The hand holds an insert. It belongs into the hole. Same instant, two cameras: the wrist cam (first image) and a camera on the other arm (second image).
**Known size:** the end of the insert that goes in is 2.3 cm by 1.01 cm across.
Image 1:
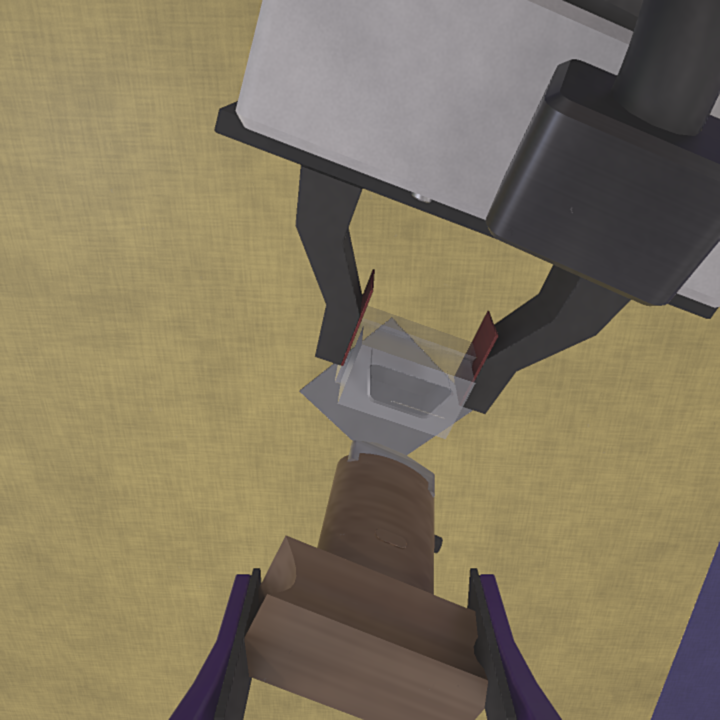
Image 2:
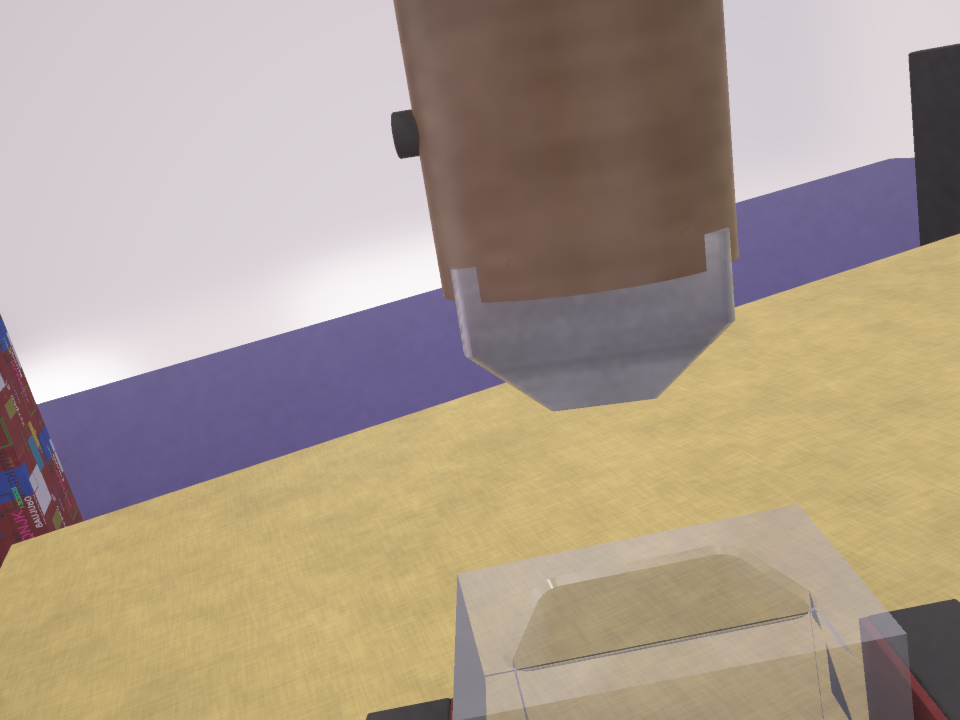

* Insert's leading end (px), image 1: (388, 455)
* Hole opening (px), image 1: (405, 393)
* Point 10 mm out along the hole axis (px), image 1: (406, 413)
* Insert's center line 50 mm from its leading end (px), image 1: (370, 609)
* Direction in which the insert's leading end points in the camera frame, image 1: [0.10, -0.44, 0.89]
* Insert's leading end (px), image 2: (602, 397)
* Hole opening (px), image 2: (647, 598)
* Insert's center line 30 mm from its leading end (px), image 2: (562, 52)
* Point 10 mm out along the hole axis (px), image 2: (627, 492)
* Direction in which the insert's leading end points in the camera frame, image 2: [0.15, 0.95, 0.29]
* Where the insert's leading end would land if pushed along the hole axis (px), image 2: (627, 530)
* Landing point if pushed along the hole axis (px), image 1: (389, 424)
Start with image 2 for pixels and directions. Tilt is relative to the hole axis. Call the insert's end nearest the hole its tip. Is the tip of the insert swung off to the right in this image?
No.
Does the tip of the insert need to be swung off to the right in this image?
Yes.
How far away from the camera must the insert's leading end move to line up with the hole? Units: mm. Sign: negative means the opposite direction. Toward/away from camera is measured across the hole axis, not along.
-11.4
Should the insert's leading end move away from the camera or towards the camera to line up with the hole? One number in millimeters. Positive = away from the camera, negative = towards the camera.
-11.4
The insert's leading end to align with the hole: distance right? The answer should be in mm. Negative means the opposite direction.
0.6
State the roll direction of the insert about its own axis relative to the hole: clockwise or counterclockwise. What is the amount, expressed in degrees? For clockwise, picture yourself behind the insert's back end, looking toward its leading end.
Clockwise, 3.3°
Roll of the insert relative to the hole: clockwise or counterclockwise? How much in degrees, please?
Clockwise, 3.3°
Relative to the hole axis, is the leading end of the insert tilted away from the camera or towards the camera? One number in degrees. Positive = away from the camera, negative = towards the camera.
-0.4
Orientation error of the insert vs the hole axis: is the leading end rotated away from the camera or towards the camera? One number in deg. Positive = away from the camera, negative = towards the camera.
-0.4
